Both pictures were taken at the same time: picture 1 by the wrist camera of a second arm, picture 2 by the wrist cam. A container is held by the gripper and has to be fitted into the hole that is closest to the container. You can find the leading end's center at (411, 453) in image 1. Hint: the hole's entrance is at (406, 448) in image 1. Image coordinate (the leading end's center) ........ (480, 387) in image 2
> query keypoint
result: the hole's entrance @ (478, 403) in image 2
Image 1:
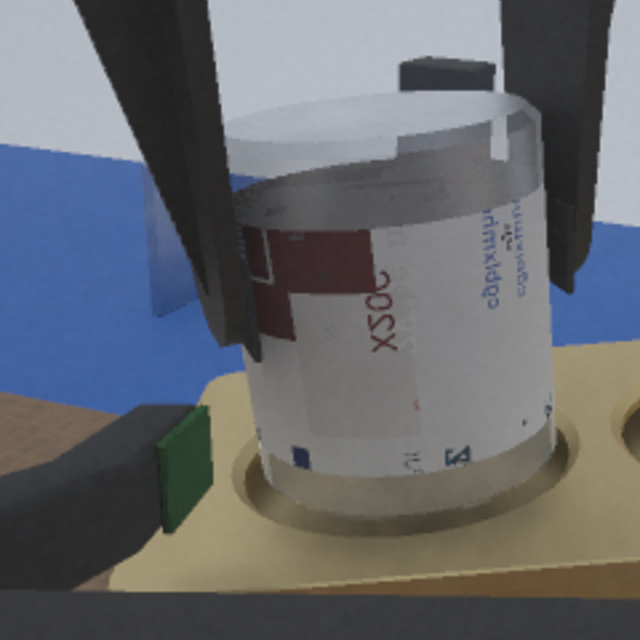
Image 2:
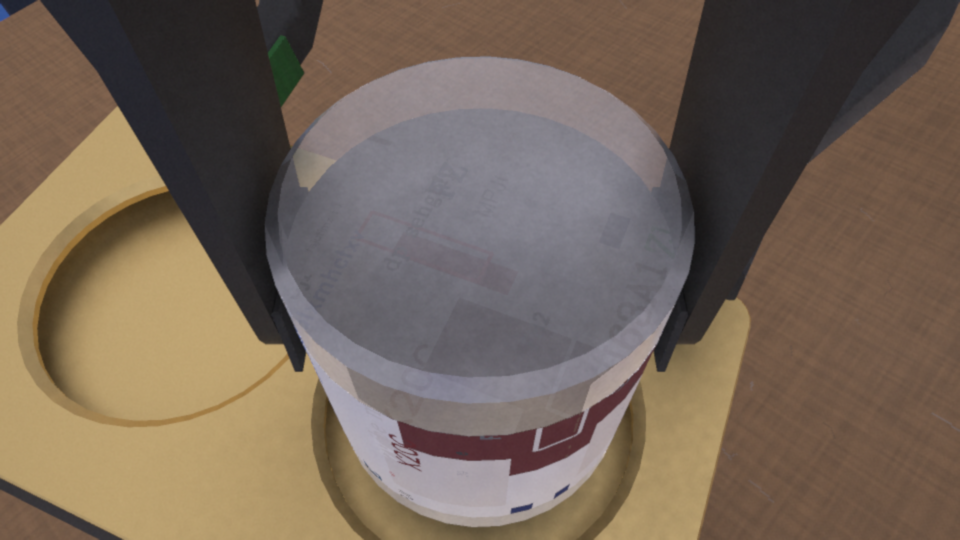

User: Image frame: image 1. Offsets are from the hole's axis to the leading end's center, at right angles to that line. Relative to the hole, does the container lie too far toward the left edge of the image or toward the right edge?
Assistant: It lies too far toward the right edge.
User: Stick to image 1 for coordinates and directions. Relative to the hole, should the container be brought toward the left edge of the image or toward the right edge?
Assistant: It should be brought toward the left edge.
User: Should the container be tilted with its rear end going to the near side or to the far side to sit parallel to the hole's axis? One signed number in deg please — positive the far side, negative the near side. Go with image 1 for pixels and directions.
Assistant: 0
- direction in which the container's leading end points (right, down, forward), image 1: [0.07, 0.91, 0.41]
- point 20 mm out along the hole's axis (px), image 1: (394, 345)
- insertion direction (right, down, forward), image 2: [0.00, 0.54, 0.84]
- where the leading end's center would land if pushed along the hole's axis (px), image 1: (411, 455)
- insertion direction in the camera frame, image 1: [0.07, 0.91, 0.42]
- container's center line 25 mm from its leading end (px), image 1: (396, 321)
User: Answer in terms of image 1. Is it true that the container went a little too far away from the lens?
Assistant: No
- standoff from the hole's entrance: 0 mm
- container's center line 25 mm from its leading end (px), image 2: (480, 326)
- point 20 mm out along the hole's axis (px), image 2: (478, 357)
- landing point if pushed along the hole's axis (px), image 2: (480, 388)
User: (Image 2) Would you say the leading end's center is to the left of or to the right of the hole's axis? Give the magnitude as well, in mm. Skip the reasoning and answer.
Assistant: 0 mm
